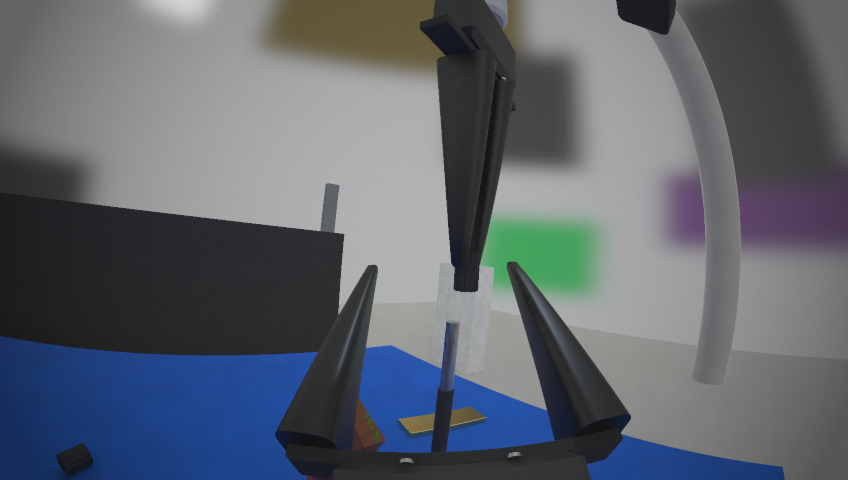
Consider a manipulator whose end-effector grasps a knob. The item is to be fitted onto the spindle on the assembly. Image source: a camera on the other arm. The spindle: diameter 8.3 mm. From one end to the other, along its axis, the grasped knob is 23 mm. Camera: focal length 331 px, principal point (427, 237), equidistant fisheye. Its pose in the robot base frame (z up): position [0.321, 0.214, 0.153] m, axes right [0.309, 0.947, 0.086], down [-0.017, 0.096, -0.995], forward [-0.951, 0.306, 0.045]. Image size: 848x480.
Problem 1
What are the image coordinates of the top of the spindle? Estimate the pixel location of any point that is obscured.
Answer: (453, 321)
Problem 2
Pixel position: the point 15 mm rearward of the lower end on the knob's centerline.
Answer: (467, 264)
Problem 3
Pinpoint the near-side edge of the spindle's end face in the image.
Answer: (452, 323)
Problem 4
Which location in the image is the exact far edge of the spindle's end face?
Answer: (453, 320)
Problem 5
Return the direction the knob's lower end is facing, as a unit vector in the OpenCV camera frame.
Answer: [-0.04, 1.00, 0.03]
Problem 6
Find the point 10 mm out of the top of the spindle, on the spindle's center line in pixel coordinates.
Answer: (454, 305)
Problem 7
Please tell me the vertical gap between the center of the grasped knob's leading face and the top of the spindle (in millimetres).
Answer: 20.1 mm
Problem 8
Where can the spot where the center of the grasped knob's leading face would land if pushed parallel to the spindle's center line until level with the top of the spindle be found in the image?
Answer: (462, 322)
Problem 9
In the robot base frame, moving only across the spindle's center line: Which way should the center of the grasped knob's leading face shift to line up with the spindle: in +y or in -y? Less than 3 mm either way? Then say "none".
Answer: -y
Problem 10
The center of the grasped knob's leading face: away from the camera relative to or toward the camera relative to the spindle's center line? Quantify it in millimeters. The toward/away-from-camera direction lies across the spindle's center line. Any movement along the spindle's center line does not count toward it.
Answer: Unclear from this view: somewhere between 12.0 mm toward and 1.0 mm away. I'd look again from closer, or from another side.
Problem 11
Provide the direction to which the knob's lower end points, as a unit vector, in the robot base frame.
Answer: [-0.06, 0.07, -1.00]
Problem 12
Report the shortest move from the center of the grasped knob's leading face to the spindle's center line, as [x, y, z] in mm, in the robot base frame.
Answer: [-2.7, -5.0, 0.0]
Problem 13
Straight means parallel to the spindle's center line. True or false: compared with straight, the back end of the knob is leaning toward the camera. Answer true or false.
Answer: true
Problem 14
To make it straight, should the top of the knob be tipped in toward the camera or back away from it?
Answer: It should be tipped 5 degrees back away from the camera.
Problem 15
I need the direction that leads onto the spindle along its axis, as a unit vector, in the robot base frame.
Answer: [0.00, 0.00, -1.00]
